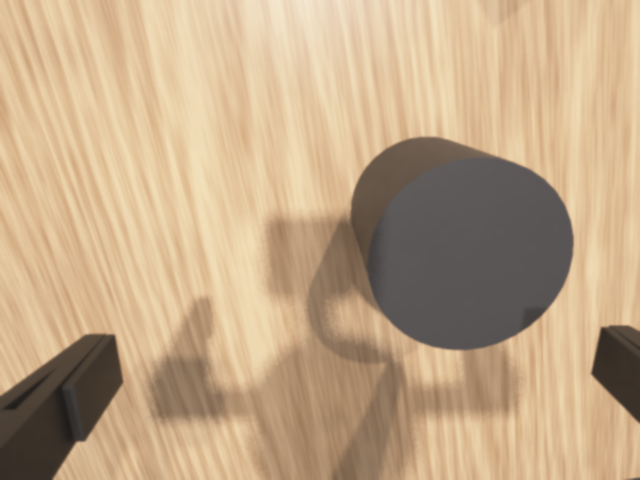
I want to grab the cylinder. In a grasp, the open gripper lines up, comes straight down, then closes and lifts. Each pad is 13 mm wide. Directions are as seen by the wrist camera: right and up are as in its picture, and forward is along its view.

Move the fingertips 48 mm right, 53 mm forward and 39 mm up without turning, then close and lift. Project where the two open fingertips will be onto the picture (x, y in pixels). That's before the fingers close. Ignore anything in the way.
(326, 205) and (637, 201)

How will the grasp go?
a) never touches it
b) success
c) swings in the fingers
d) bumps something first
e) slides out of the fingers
b

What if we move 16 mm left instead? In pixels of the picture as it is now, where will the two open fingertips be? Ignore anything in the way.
(52, 358) and (526, 350)

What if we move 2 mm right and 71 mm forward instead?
(208, 309) and (488, 305)
